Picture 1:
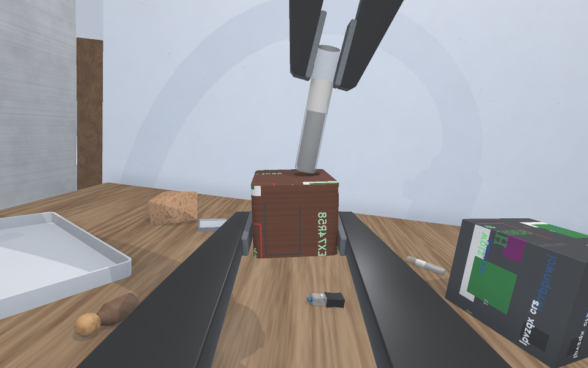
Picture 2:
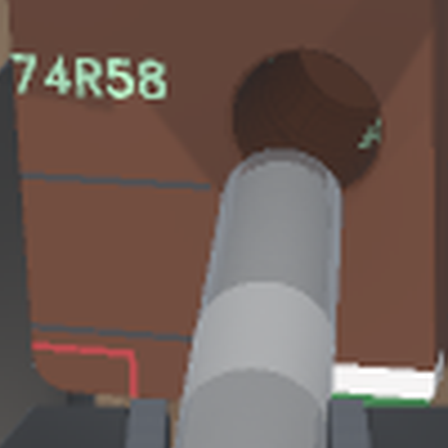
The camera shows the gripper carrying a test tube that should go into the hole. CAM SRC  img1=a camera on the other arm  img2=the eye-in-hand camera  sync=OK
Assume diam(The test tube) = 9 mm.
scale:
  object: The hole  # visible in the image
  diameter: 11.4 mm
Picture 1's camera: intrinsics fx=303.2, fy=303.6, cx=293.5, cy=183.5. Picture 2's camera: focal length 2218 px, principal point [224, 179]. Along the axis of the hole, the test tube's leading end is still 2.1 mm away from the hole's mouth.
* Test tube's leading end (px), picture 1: [305, 170]
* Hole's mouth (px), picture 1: [306, 173]
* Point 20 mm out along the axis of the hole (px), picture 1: [306, 127]
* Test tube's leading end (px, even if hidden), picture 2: [282, 200]
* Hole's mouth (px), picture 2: [304, 126]
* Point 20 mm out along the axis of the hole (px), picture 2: [235, 221]
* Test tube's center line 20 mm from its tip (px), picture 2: [268, 316]
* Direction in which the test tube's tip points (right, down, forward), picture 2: [0.07, -0.38, 0.92]
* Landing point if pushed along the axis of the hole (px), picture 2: [289, 190]
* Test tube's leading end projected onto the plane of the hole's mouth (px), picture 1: [305, 175]

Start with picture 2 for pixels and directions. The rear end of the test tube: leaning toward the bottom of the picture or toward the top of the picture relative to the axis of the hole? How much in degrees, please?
Down, 2 degrees

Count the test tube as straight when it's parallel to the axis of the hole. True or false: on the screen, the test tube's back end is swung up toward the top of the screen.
False

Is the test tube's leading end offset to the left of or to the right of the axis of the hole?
Left

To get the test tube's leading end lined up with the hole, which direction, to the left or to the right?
Right

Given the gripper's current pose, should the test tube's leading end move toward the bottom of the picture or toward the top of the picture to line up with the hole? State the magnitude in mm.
Up, 5.2 mm

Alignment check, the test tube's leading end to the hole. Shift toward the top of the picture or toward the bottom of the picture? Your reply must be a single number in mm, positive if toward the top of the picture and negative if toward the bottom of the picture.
5.2

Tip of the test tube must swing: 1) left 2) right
2

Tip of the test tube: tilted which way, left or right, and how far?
11° to the left

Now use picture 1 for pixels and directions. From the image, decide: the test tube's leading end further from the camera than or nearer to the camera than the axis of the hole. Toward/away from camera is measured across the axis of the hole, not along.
Nearer
